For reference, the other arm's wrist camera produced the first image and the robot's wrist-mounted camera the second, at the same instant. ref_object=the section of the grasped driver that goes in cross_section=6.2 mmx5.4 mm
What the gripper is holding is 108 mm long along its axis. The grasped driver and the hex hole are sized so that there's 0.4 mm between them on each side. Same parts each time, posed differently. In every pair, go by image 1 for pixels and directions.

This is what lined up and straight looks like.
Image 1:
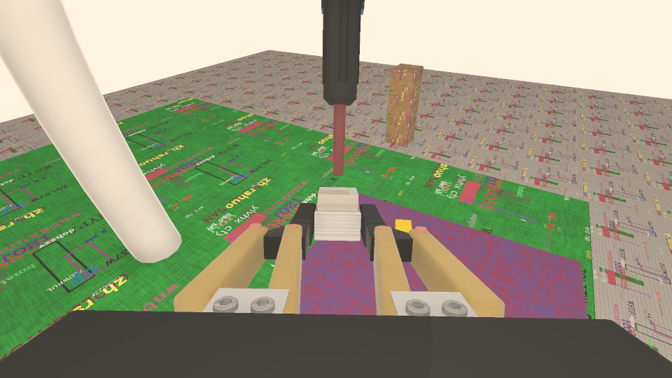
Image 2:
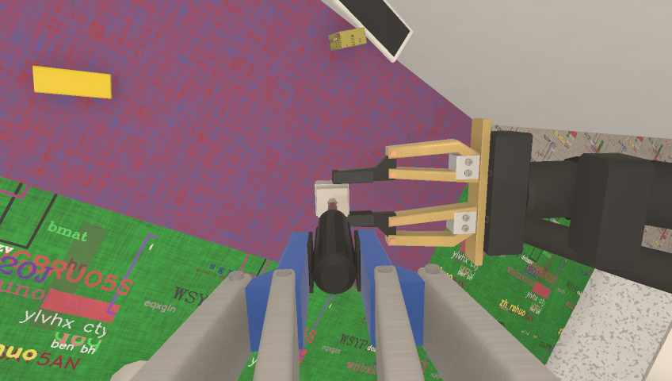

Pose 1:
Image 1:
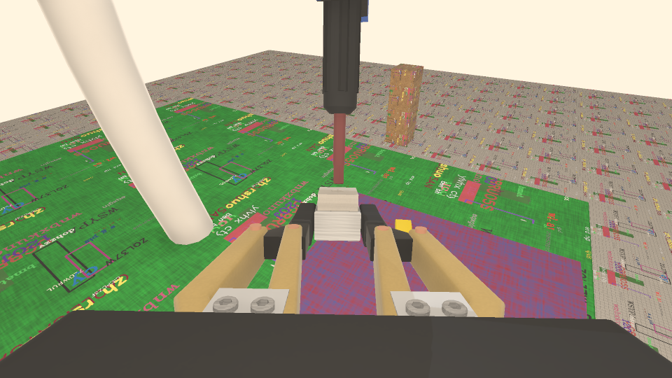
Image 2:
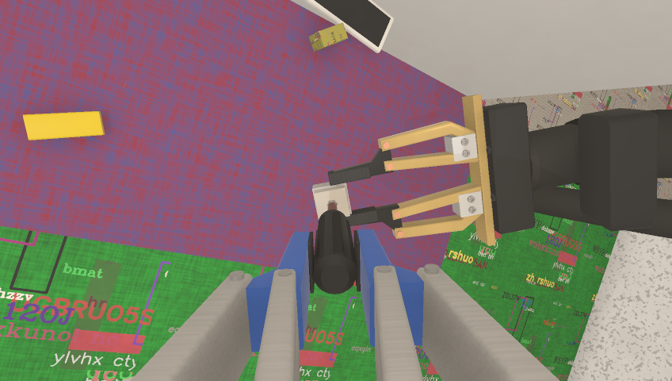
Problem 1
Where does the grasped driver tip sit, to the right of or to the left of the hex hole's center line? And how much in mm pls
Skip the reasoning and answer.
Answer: 0.1 mm right
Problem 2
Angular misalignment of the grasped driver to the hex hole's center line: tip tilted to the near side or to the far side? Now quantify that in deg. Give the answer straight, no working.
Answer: 0°
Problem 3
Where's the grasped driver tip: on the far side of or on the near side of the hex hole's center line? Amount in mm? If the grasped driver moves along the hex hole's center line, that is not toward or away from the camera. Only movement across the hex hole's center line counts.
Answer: 0.0 mm
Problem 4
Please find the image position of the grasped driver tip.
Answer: (338, 183)
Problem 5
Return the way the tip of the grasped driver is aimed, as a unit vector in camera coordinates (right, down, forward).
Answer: [-0.02, 0.98, 0.18]
